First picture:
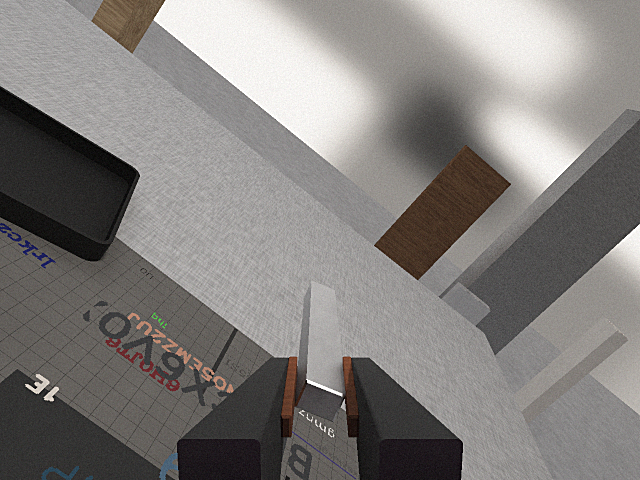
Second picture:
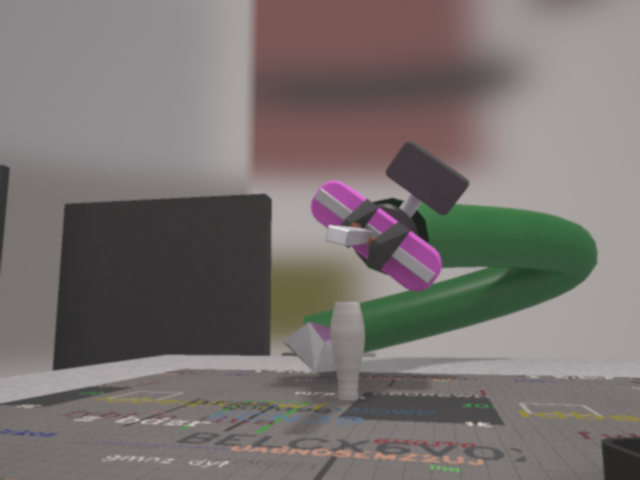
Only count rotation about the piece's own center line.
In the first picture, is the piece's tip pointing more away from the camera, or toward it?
Away

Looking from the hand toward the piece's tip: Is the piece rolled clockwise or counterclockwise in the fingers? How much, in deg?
23° clockwise

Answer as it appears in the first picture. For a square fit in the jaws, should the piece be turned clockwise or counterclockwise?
Counterclockwise

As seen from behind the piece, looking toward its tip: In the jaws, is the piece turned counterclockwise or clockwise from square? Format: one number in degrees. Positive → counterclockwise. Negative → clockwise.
-23
